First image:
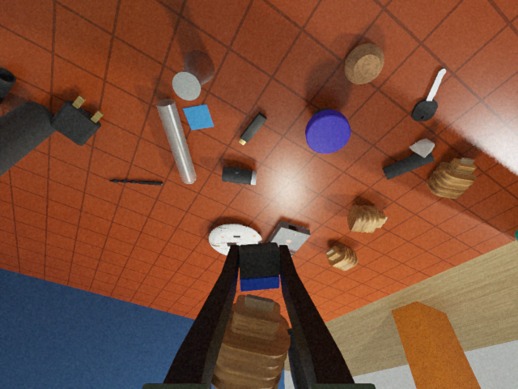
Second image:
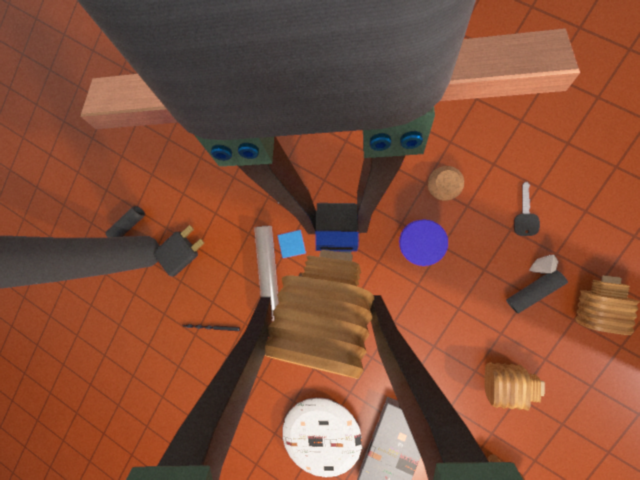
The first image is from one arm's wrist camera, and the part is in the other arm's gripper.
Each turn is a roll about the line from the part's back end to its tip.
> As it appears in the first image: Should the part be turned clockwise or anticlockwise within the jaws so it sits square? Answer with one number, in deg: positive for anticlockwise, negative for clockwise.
12
